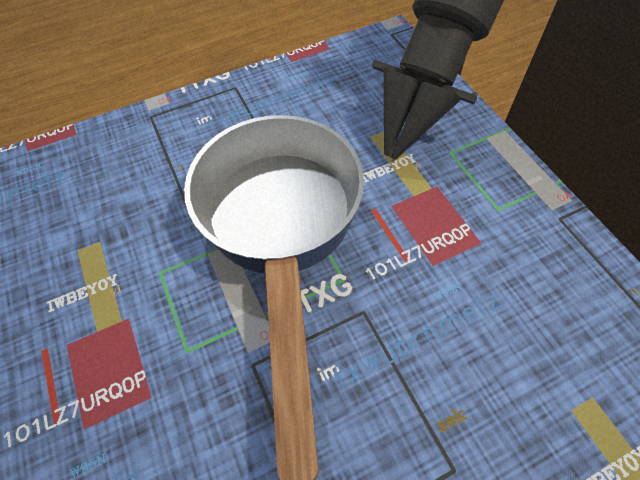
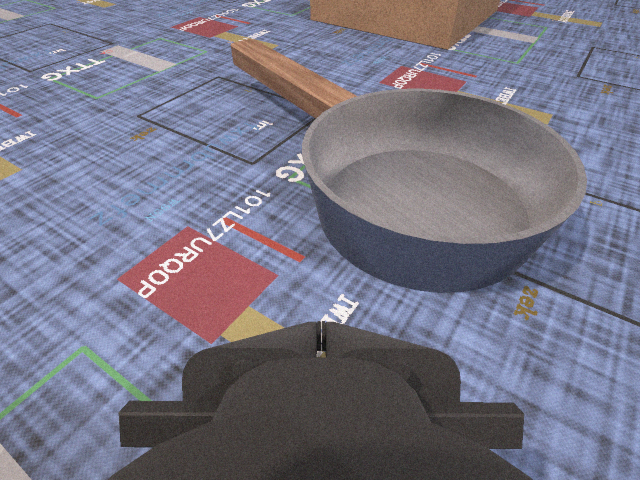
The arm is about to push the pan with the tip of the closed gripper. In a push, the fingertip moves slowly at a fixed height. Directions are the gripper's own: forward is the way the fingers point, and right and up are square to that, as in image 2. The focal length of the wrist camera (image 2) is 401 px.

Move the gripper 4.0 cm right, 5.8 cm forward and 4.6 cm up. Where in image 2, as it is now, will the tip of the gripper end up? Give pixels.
[398, 207]

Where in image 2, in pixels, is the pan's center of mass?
[411, 178]

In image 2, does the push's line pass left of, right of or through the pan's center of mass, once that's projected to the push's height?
Through it

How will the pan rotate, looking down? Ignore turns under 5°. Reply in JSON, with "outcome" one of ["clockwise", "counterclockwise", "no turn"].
{"outcome": "no turn"}
